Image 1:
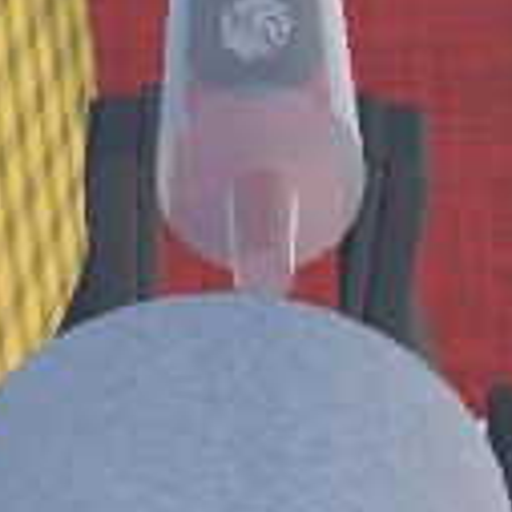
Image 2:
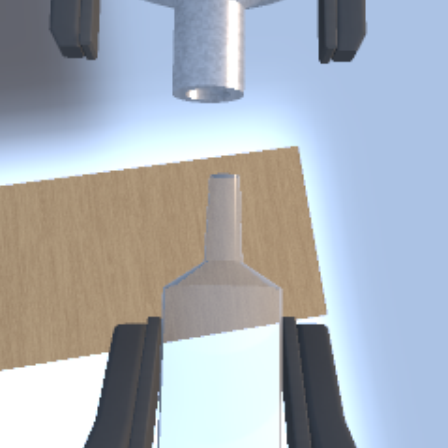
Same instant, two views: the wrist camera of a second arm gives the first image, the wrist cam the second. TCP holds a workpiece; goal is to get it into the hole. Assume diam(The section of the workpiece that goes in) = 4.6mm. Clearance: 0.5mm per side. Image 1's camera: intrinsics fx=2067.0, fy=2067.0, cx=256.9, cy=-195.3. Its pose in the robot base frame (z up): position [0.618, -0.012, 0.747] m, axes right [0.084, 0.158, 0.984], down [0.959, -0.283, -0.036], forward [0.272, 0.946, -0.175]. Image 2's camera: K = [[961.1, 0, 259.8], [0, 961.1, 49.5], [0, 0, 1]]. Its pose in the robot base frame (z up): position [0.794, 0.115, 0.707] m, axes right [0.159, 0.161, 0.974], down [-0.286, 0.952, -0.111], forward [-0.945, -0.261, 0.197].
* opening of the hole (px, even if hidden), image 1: [226, 368]
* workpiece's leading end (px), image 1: [263, 277]
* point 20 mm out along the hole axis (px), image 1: [229, 204]
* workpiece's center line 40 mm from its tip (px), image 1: [255, 26]
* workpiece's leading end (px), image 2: [224, 176]
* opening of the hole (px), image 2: [208, 94]
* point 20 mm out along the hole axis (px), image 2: [205, 260]
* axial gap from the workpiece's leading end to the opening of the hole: 10.1 mm
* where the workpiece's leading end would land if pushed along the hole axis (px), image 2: [225, 95]
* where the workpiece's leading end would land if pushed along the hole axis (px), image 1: [265, 366]
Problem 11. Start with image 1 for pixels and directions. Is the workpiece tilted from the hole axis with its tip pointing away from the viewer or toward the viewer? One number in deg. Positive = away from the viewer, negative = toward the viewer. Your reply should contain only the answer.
0.2
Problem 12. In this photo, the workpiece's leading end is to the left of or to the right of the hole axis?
right
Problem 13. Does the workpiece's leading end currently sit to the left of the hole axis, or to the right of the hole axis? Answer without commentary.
right
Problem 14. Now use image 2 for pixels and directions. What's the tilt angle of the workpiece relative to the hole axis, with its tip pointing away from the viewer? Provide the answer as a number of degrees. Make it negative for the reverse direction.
-0.2
